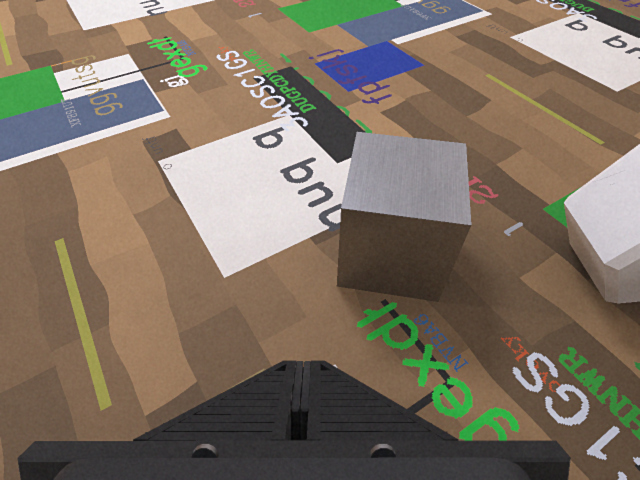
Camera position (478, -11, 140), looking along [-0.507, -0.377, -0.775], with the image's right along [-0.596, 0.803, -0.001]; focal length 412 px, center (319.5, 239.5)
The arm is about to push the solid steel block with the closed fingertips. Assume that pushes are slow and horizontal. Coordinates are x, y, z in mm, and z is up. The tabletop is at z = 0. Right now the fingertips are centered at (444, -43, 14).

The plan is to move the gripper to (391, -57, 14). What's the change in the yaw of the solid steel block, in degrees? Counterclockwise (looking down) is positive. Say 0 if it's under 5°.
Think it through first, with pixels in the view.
The push goes from (304, 382) to (357, 252).
In the view, it goes mostly up.
The center of mass is at (398, 218). Projected to the push's height, it's at (394, 233).
The push's line passes left of the center of mass.
Pushing up, left of the center of mass, turns it clockwise.
Answer: -10
